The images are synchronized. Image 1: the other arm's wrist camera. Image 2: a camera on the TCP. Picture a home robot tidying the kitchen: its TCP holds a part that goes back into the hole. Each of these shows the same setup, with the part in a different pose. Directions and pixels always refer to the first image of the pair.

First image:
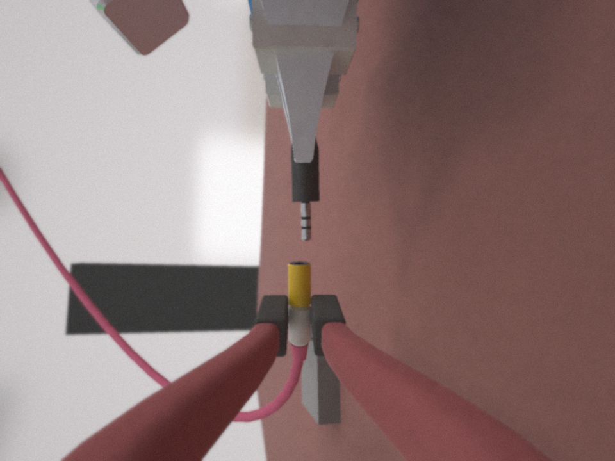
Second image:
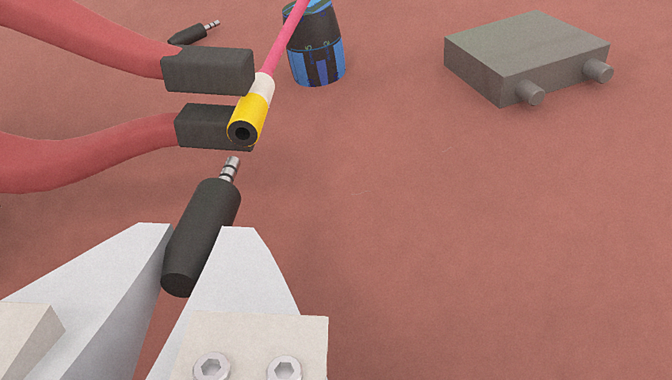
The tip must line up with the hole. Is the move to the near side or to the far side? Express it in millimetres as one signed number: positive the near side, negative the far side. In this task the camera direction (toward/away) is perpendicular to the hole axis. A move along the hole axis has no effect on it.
-0.6
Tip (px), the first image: x=306, y=240
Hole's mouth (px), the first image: x=299, y=263

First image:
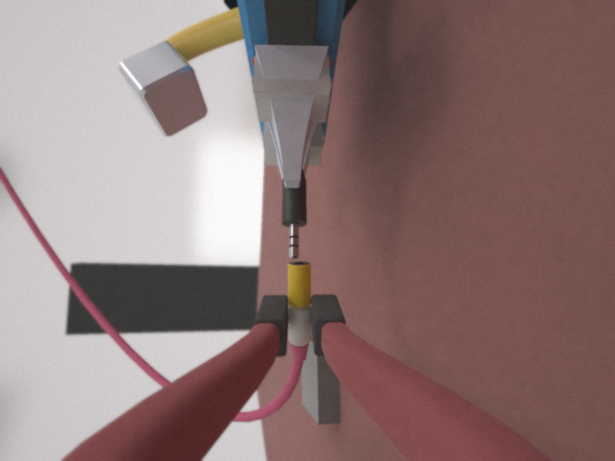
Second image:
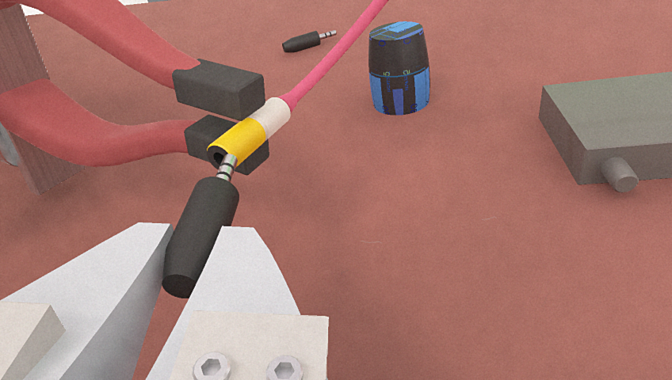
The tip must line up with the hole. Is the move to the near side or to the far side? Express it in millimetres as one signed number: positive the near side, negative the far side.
+4.3
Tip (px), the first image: x=294, y=258
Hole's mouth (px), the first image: x=299, y=263

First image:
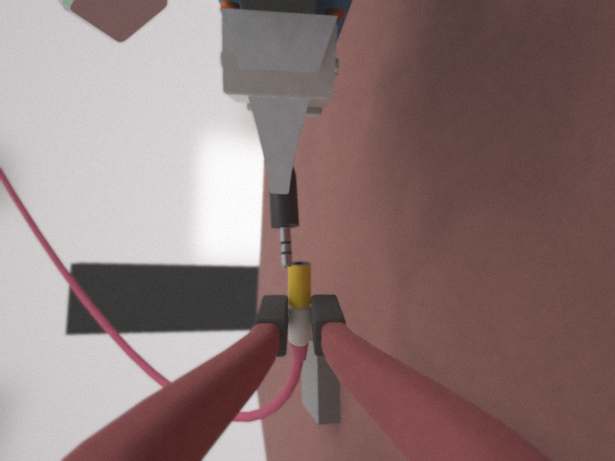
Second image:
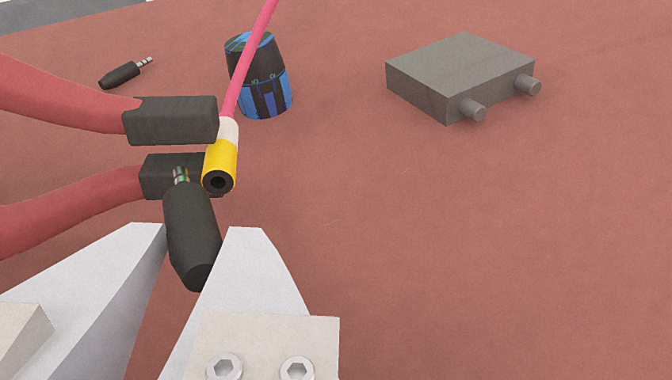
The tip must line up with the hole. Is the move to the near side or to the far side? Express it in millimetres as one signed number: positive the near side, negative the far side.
-8.4
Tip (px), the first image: x=287, y=266
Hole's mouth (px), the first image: x=299, y=263

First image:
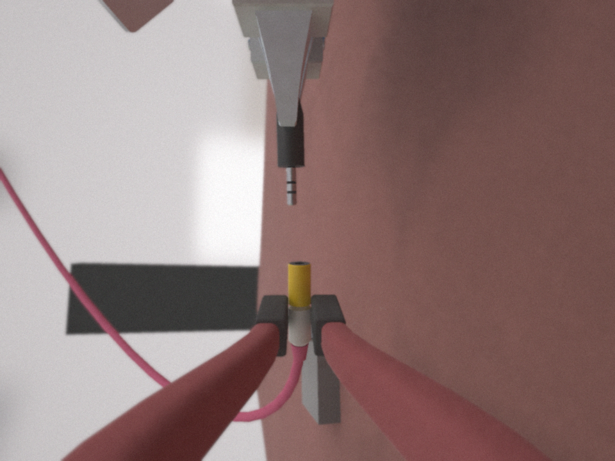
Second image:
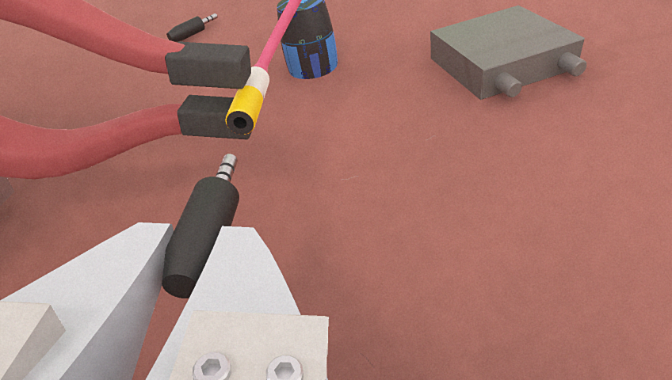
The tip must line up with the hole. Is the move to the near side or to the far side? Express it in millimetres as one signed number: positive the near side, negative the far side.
+2.2
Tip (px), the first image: x=292, y=205
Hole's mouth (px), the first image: x=299, y=263

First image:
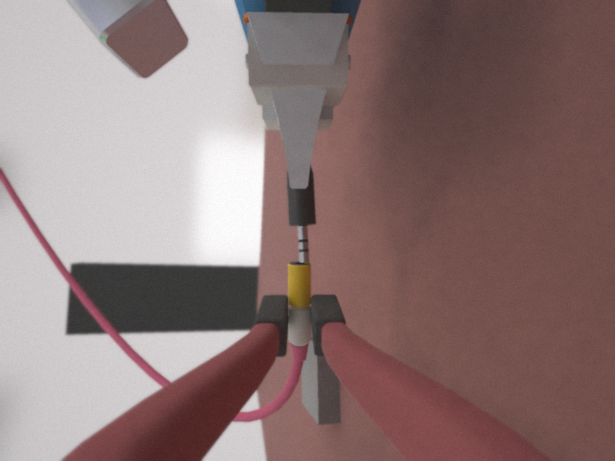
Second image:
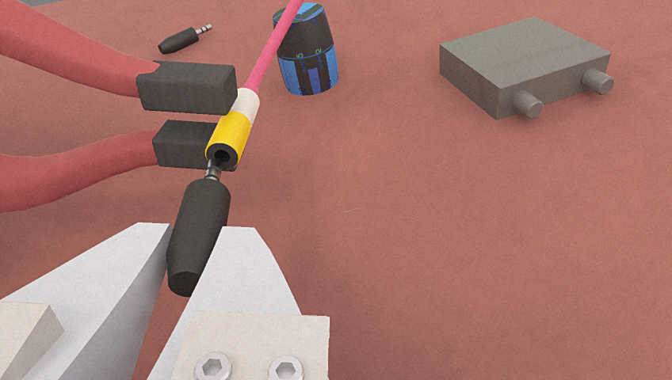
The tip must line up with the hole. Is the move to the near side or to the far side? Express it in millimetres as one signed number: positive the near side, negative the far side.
-1.7
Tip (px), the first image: x=304, y=263
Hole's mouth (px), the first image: x=299, y=263
